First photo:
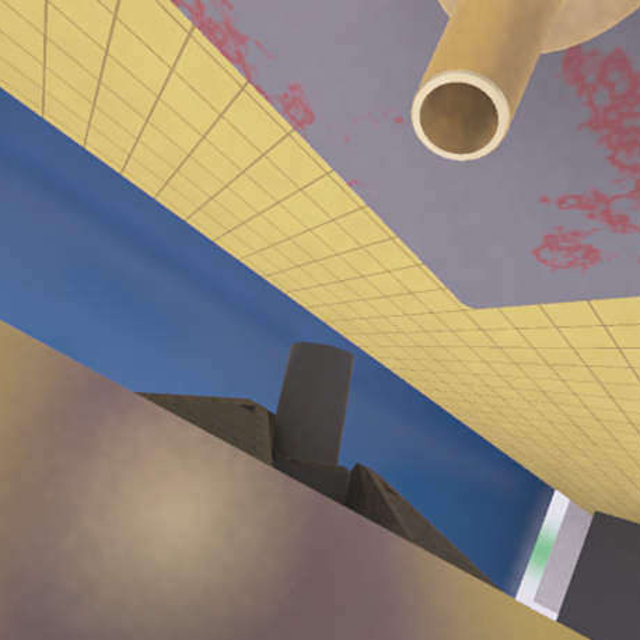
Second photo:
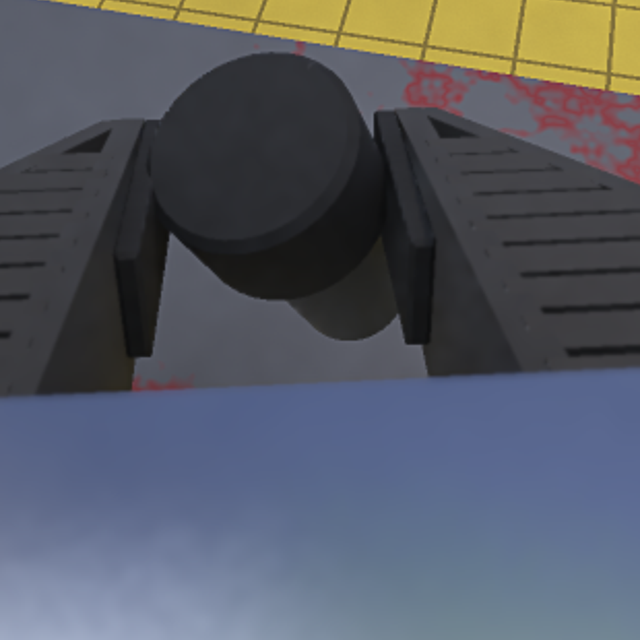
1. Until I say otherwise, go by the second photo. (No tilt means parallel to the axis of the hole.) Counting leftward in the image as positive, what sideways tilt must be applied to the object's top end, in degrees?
-13°
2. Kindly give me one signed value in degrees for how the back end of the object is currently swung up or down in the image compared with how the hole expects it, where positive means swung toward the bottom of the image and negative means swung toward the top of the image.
+2°
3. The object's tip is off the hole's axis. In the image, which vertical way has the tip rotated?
Up
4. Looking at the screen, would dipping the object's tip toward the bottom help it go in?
Yes
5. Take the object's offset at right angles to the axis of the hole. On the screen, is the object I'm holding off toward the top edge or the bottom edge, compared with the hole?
top
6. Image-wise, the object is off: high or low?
High
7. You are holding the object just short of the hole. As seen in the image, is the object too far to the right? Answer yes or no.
Yes
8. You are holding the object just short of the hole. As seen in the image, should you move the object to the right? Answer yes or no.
No
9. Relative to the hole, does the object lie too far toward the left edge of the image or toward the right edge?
It lies too far toward the right edge.
